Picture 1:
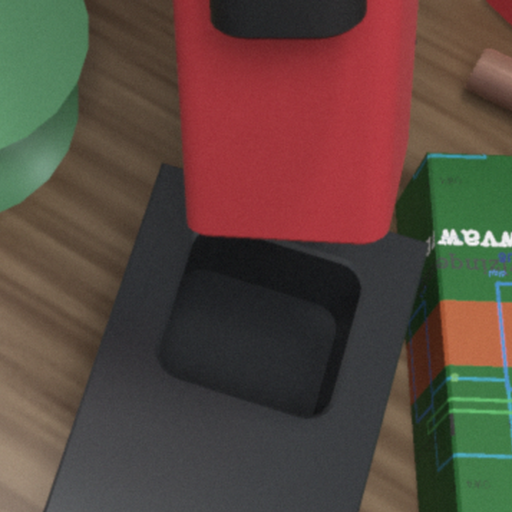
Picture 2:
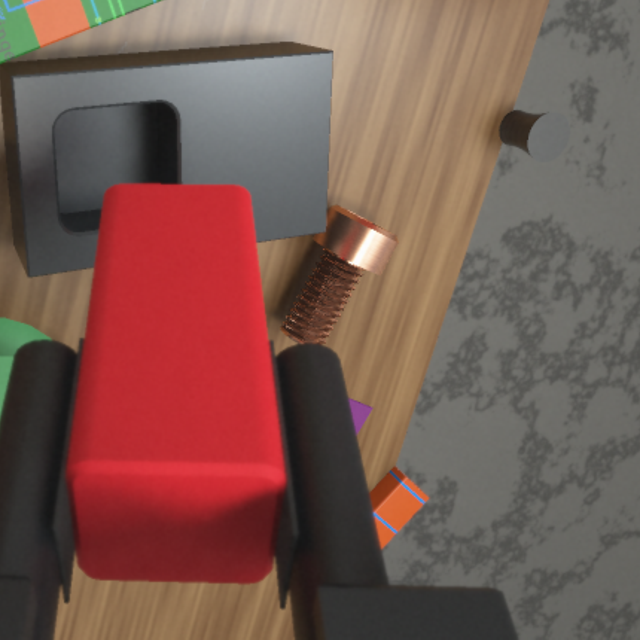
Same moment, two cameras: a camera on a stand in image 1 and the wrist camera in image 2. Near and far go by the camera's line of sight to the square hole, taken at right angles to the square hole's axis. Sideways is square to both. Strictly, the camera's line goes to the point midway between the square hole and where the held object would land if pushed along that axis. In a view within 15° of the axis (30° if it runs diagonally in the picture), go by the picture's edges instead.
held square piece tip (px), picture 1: x=298, y=186
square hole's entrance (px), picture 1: x=261, y=317
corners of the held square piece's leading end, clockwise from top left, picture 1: x=228, y=134, x=402, y=139, x=378, y=245, x=191, y=235
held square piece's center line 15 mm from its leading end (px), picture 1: x=299, y=103
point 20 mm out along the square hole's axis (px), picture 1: x=287, y=267
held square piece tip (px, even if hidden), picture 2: x=176, y=238
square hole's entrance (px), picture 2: x=119, y=168
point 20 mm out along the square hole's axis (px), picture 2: x=141, y=189
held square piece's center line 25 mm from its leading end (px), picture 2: x=176, y=320
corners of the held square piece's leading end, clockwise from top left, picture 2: x=108, y=185, x=245, y=186, x=238, y=287, x=114, y=286
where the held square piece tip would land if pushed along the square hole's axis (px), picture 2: x=121, y=184
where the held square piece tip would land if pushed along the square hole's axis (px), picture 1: x=239, y=311

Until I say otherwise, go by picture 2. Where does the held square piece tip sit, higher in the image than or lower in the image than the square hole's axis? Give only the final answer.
lower

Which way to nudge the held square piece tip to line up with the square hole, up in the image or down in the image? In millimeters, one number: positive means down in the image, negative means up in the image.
-4

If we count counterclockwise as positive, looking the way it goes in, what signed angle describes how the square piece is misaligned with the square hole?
2°

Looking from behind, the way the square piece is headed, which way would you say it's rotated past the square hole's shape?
Counterclockwise.

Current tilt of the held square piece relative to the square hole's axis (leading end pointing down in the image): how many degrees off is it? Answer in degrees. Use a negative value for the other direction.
-19

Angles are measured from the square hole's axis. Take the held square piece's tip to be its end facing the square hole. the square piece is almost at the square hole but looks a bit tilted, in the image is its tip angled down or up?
its tip is angled up.
